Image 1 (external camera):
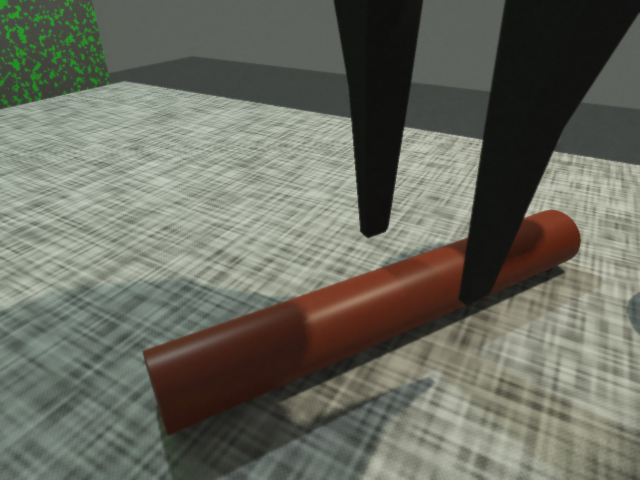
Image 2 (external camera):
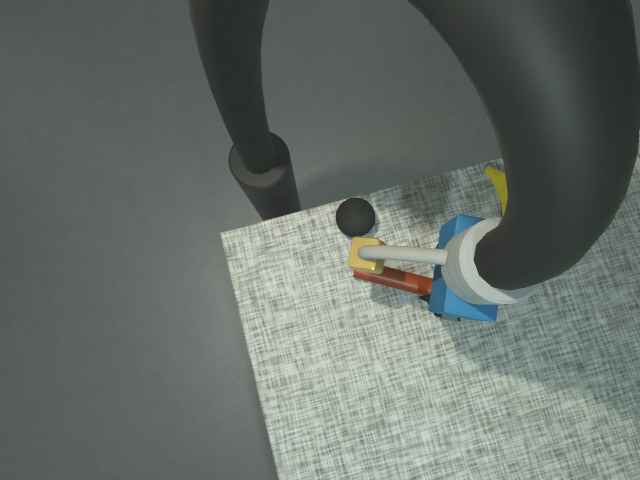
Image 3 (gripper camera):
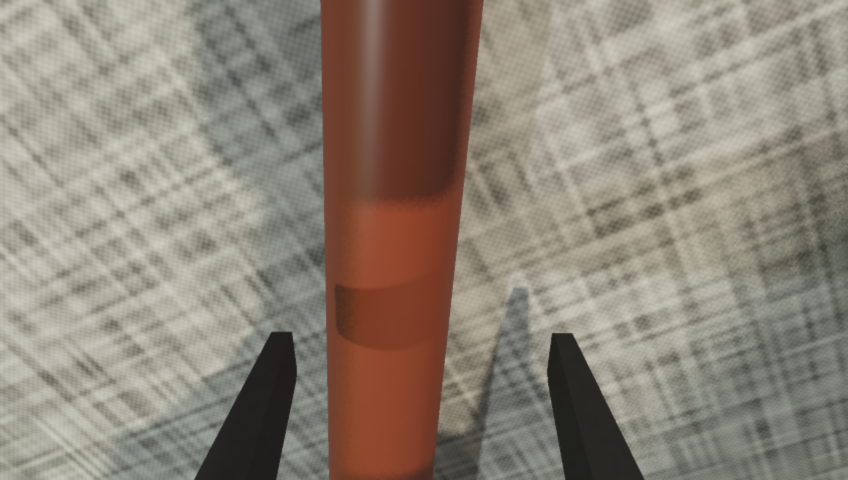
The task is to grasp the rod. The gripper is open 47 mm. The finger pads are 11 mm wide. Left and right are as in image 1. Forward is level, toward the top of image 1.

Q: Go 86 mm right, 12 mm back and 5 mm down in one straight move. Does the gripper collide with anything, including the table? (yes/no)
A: no
